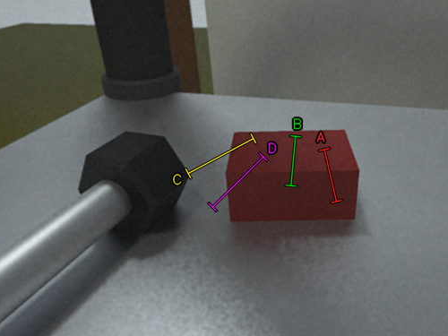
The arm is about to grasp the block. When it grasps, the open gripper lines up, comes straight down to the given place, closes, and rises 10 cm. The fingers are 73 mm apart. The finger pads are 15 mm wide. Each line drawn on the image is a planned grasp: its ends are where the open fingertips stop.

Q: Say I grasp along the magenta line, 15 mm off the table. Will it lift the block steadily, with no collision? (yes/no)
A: no
